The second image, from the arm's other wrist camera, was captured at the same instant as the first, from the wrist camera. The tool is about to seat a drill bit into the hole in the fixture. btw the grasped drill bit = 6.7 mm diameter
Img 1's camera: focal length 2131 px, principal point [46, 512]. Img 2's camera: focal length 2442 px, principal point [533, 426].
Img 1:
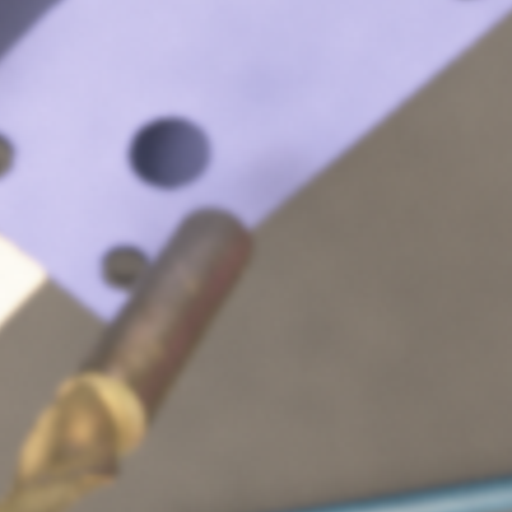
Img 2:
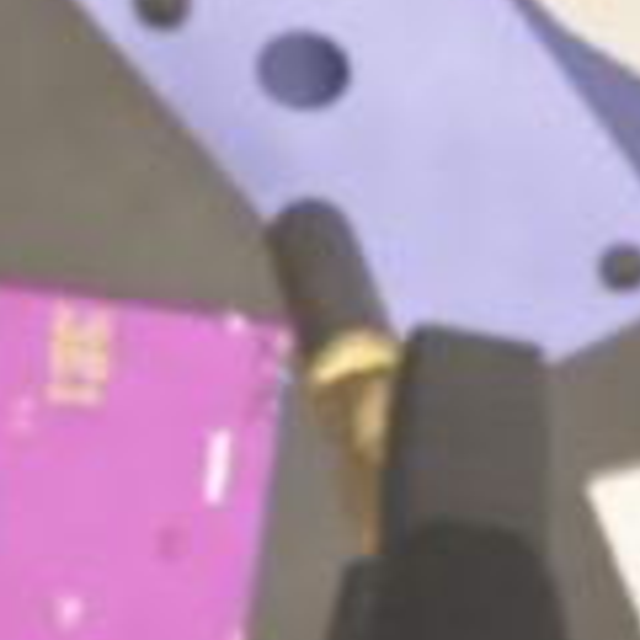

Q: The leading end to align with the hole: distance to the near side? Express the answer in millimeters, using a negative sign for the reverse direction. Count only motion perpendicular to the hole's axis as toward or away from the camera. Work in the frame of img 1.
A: -1.9
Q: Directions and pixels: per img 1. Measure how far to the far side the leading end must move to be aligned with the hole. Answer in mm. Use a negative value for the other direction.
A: 1.9
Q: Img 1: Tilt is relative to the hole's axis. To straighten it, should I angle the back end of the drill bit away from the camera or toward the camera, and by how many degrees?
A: Away from the camera, 10 degrees
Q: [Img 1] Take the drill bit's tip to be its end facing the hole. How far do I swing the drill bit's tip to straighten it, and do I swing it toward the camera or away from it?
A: 10°, toward the camera
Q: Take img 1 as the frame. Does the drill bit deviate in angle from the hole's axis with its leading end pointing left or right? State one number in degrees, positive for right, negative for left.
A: 18
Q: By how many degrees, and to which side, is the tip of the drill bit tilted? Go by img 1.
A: 18° to the right
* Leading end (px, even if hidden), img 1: [216, 240]
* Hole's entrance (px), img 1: [169, 153]
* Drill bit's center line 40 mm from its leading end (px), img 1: [57, 481]
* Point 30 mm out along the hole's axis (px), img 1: [186, 345]
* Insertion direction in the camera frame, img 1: [0.00, -0.64, 0.77]
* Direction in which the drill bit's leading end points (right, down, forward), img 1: [0.33, -0.51, 0.80]
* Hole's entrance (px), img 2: [303, 71]
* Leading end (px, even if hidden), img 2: [309, 238]
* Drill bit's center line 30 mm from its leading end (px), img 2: [359, 379]
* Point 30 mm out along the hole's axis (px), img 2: [272, 295]
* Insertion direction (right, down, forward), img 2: [0.00, -0.64, 0.77]
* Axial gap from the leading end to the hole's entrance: 18.2 mm
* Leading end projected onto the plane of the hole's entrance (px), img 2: [325, 107]
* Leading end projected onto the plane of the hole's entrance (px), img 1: [203, 130]
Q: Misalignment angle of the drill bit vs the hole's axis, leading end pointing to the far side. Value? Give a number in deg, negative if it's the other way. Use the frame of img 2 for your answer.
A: 19
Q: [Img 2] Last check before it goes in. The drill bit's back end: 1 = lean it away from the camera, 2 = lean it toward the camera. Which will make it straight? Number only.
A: 1
